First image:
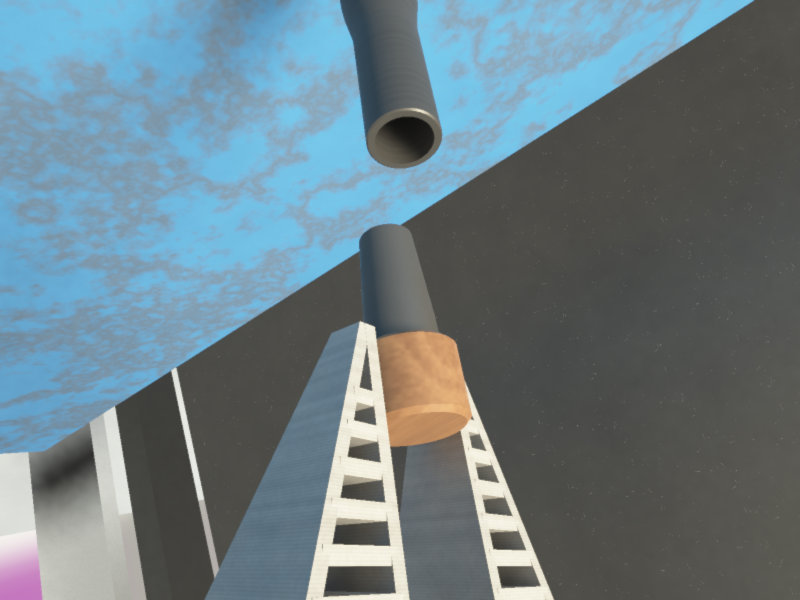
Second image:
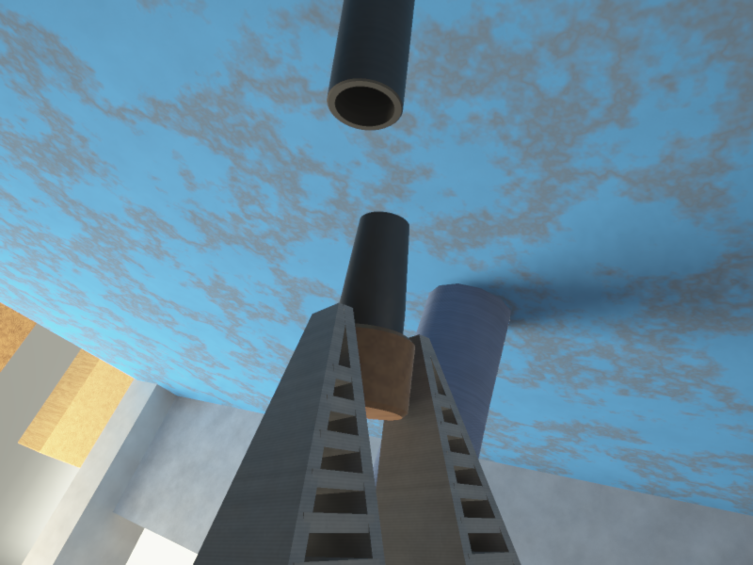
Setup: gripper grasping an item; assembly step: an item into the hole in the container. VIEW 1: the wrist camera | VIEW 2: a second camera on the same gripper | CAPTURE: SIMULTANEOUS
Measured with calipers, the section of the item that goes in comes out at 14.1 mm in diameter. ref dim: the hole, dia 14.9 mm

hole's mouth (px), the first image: [404, 141]
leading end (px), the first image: [385, 240]
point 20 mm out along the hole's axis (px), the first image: [415, 201]
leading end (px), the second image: [384, 224]
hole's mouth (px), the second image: [364, 107]
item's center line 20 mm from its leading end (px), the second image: [372, 307]
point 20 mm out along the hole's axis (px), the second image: [354, 177]
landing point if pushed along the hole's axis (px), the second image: [397, 111]
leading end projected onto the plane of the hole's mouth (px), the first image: [372, 142]

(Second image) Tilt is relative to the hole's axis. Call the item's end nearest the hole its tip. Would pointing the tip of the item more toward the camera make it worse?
No

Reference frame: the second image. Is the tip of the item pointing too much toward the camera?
No

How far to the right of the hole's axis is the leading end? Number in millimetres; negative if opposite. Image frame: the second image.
8

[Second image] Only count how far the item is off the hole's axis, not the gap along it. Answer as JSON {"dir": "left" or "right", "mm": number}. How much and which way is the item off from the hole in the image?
{"dir": "right", "mm": 8}

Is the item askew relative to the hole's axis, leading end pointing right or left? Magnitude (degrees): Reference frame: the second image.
right, 2 degrees

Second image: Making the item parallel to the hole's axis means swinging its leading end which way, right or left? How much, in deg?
left, 2 degrees

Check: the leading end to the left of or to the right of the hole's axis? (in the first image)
left

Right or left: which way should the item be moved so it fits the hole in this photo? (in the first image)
right
